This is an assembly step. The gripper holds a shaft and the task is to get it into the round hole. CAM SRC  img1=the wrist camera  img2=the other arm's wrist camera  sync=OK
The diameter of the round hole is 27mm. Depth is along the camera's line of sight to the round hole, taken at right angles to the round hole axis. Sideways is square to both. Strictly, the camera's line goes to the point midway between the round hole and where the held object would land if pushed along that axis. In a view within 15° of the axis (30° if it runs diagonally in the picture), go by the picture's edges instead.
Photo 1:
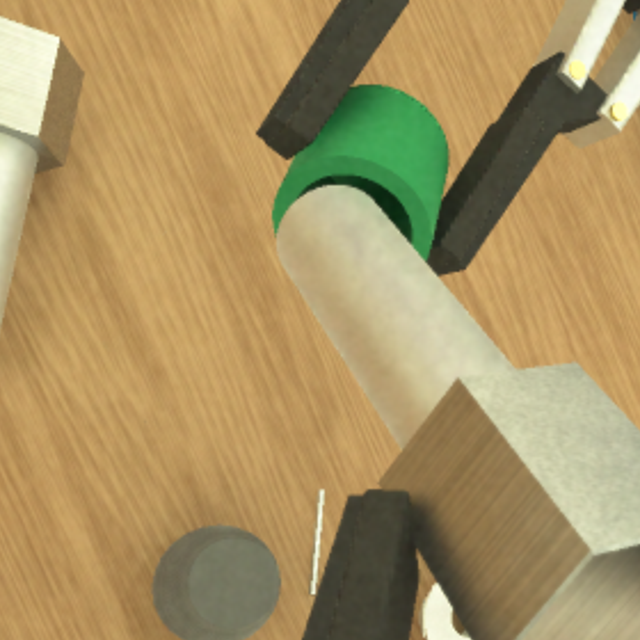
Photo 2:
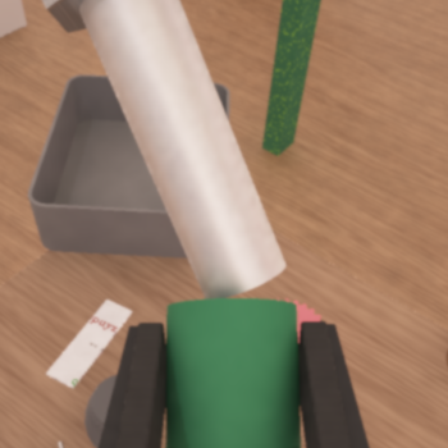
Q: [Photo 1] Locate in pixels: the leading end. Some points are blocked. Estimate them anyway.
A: (331, 237)
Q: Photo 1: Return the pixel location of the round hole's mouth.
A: (352, 229)
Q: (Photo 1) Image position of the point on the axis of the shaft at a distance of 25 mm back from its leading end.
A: (374, 295)
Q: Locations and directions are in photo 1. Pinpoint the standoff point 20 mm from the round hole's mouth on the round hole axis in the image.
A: (335, 279)
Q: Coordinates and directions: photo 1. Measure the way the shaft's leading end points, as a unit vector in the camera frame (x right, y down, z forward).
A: [-0.48, -0.59, 0.65]
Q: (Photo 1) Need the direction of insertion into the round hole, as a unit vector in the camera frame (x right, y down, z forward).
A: [0.04, -0.66, 0.75]
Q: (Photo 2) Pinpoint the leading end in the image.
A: (245, 280)
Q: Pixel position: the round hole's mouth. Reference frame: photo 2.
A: (231, 306)
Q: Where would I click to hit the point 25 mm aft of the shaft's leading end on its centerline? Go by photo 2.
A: (209, 196)
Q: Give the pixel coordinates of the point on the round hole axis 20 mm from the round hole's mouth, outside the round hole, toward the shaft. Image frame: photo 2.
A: (231, 235)
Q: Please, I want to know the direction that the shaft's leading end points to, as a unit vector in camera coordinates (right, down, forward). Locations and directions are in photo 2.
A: [0.39, 0.90, 0.19]
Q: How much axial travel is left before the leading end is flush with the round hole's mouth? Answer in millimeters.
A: 7.3 mm
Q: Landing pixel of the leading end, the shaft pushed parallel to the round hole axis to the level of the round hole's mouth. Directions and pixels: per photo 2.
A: (245, 306)
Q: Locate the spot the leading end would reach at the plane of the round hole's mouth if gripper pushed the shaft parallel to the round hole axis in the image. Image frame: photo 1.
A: (337, 220)
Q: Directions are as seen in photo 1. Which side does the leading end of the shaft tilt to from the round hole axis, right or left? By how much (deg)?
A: 28° left
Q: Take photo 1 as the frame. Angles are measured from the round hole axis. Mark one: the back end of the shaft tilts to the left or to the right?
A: right
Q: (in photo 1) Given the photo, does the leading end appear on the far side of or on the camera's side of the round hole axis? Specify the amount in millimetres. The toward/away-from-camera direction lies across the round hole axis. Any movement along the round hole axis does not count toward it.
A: 0.9 mm to the camera's side
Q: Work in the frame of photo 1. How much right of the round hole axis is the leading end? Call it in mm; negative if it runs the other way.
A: -3.7
